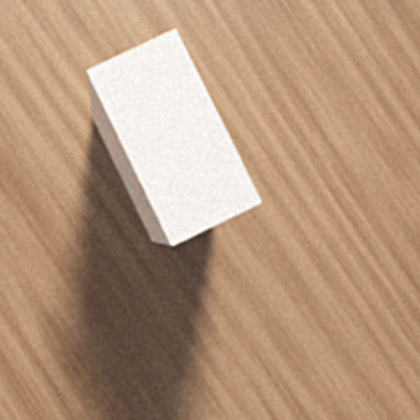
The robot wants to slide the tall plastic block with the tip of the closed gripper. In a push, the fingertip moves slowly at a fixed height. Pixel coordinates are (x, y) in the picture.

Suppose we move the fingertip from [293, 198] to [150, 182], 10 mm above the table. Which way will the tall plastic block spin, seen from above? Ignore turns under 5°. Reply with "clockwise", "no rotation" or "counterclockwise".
clockwise
